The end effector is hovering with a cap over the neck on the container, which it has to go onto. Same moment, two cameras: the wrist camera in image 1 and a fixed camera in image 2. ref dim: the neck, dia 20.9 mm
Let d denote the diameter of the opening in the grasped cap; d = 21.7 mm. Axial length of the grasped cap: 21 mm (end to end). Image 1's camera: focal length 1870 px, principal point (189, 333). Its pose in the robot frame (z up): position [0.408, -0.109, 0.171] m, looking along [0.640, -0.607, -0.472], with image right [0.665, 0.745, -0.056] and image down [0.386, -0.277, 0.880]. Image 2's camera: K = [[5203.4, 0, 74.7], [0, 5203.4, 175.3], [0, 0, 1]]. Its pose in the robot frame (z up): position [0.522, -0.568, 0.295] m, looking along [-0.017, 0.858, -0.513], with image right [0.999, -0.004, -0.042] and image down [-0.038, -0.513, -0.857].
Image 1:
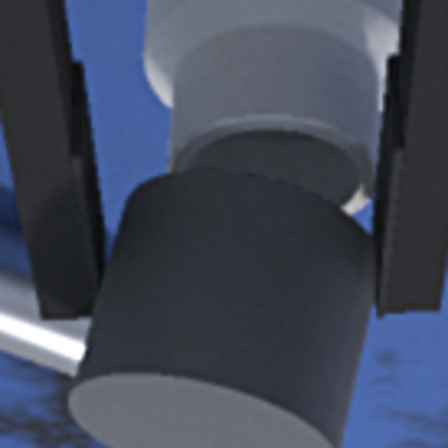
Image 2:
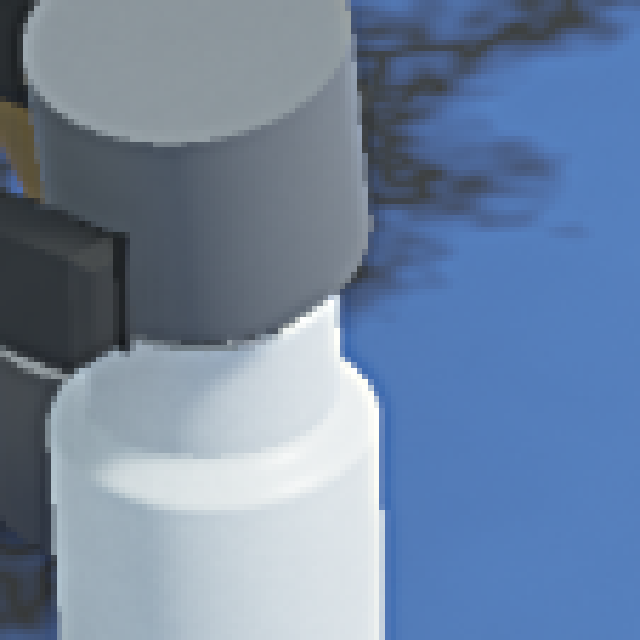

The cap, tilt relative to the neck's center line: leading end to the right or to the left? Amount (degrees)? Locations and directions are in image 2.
right, 4 degrees
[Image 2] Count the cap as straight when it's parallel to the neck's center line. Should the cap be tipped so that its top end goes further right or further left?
right
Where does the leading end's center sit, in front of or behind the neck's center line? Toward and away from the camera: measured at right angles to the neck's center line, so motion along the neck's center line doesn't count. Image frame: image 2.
in front
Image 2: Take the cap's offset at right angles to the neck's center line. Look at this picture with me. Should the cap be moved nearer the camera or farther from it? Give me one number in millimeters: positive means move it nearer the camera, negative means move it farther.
-3 mm
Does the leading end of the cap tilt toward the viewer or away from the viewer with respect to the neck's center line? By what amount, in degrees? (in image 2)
away, 10 degrees
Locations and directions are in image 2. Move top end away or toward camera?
away
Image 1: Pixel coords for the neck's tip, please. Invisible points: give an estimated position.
(273, 178)
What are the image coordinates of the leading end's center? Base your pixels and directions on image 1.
(252, 236)
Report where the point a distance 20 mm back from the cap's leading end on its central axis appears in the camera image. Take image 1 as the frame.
(205, 423)
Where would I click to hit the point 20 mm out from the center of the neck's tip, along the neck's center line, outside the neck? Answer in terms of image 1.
(265, 360)
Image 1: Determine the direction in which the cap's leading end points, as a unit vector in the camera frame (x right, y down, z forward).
[0.23, -0.89, 0.40]
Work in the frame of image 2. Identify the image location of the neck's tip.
(208, 278)
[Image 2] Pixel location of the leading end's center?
(210, 236)
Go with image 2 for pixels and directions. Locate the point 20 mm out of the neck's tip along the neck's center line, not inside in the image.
(201, 64)
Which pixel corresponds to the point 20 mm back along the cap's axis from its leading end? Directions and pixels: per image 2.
(187, 46)
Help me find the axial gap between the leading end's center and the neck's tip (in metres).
0.006 m
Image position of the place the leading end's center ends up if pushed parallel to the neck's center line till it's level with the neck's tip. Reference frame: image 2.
(212, 295)
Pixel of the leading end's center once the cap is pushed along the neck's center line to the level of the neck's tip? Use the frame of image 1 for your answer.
(254, 188)
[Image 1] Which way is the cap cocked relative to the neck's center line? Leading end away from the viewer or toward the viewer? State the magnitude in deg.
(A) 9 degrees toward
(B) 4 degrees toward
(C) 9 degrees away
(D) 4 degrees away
B
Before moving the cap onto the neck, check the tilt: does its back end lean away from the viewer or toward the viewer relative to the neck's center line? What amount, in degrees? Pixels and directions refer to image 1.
away, 4 degrees
